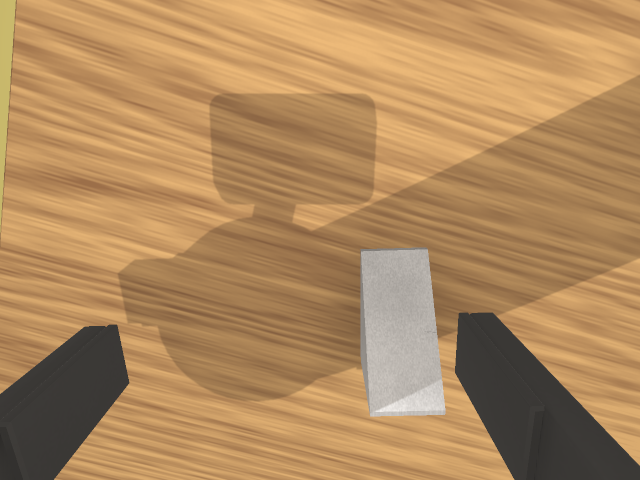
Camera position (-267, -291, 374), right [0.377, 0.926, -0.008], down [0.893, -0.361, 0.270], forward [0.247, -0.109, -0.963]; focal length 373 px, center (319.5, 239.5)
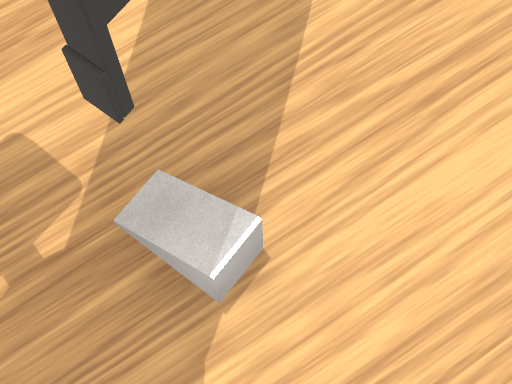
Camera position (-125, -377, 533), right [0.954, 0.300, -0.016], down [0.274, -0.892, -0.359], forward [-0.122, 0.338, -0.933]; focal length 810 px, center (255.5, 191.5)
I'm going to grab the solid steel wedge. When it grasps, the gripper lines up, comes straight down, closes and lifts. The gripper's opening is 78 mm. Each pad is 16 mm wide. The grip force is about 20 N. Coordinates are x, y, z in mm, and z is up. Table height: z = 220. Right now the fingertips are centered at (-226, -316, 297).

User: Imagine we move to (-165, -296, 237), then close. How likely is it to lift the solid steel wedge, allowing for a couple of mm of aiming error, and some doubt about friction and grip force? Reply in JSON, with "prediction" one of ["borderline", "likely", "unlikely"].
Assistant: {"prediction": "likely"}

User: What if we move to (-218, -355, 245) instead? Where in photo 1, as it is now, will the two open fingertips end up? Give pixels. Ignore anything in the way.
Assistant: (116, 327) and (317, 320)
